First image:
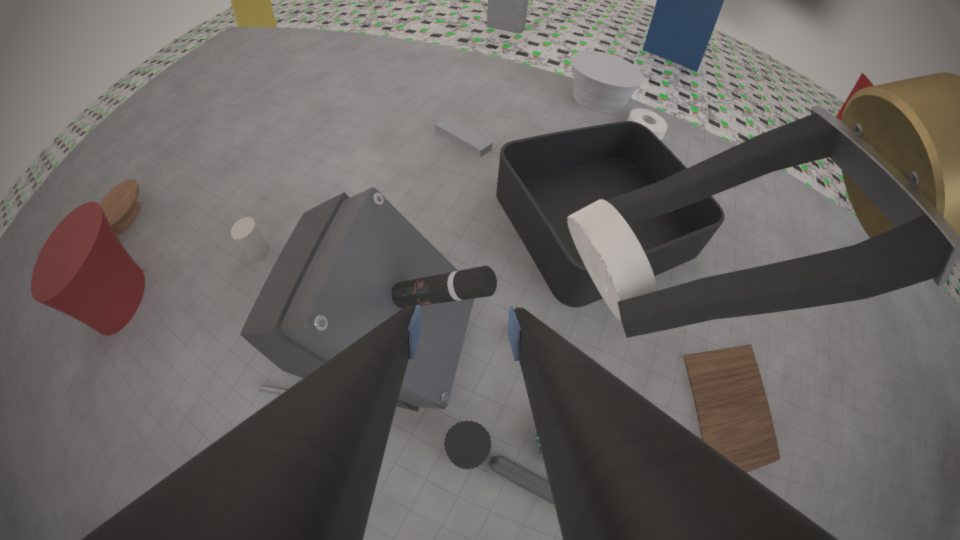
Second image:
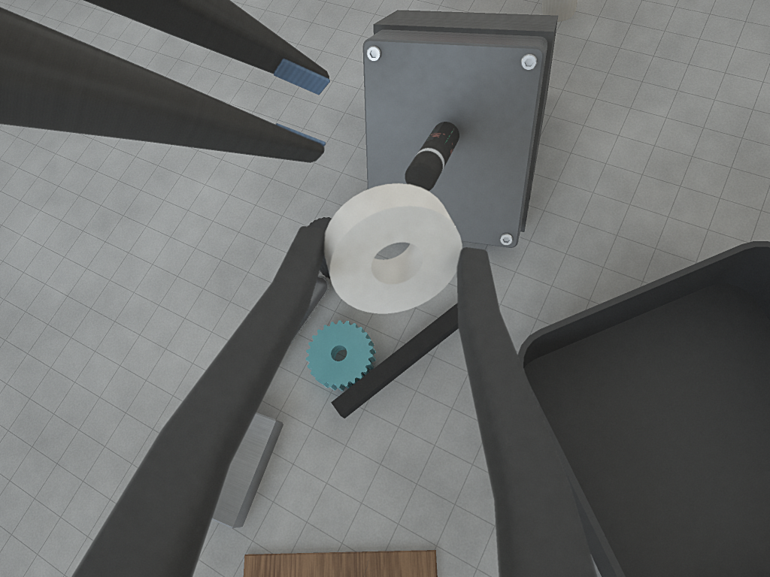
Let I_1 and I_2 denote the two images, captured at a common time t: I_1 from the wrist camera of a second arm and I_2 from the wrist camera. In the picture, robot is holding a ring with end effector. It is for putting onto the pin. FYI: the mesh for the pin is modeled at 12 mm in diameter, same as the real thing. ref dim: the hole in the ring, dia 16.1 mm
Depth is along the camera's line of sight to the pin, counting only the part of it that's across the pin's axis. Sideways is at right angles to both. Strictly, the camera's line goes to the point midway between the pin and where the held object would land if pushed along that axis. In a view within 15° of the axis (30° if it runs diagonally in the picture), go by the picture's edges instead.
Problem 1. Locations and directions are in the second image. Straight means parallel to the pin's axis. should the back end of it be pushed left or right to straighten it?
left
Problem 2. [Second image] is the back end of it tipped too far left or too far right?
right
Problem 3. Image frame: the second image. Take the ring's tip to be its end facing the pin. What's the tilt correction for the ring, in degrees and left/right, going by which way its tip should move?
30° right
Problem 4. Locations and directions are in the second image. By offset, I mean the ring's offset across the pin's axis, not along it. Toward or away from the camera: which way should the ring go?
Toward the camera
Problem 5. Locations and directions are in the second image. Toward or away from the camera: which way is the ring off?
Away from the camera
